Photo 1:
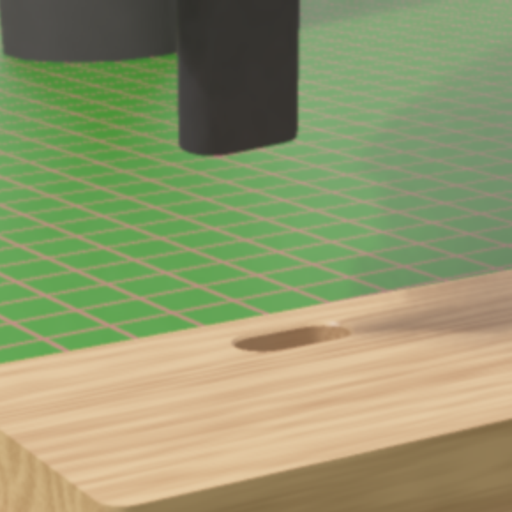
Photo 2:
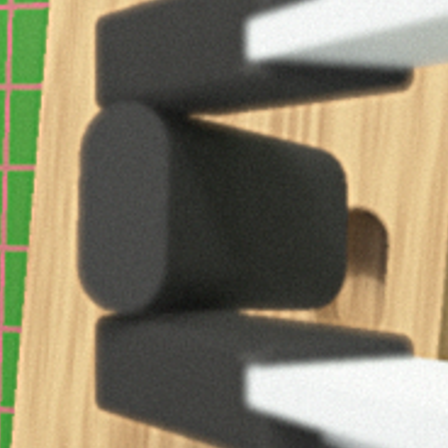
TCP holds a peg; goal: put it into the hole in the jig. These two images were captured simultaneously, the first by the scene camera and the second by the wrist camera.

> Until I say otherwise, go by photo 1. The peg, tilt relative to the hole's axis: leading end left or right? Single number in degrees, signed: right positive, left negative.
-3
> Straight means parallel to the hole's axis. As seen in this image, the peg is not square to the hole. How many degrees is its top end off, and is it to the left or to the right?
3 degrees, to the right
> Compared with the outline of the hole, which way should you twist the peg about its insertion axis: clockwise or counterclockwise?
Twist it clockwise.
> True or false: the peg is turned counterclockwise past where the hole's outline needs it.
True
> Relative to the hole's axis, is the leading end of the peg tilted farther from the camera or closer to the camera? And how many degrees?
farther, 9°
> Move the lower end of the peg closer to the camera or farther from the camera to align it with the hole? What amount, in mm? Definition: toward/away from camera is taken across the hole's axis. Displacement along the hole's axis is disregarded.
farther, 1 mm
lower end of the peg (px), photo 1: [238, 139]
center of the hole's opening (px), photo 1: [293, 336]
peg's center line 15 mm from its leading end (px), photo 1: [238, 36]
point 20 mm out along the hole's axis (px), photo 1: [287, 205]
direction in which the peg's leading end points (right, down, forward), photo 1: [-0.05, 0.86, 0.50]
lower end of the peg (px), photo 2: [309, 228]
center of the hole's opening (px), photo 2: [350, 277]
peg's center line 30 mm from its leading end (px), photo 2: [175, 212]
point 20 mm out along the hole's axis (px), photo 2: [311, 281]
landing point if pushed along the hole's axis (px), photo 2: [368, 230]
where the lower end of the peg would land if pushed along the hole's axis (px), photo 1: [249, 340]
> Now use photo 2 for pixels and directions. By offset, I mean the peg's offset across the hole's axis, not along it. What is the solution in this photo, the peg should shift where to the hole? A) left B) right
A
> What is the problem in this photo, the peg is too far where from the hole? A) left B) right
B
